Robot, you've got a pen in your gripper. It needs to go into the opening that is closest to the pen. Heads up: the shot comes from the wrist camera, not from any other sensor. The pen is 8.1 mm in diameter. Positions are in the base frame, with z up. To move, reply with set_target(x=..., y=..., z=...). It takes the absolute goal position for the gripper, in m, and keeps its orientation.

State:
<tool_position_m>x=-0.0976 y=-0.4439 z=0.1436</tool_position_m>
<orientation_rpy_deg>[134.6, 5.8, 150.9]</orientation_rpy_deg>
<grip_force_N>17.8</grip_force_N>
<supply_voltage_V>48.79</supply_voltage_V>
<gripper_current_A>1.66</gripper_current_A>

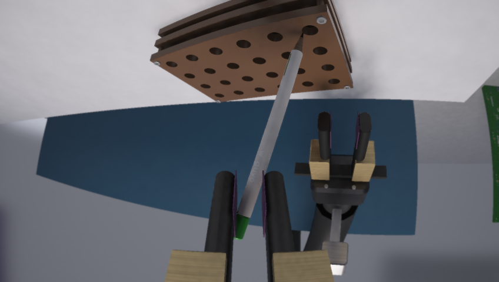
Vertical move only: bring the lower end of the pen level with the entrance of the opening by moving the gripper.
set_target(x=-0.0976, y=-0.4439, z=0.1434)

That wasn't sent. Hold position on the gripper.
set_target(x=-0.0976, y=-0.4439, z=0.1436)

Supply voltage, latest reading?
48.79 V
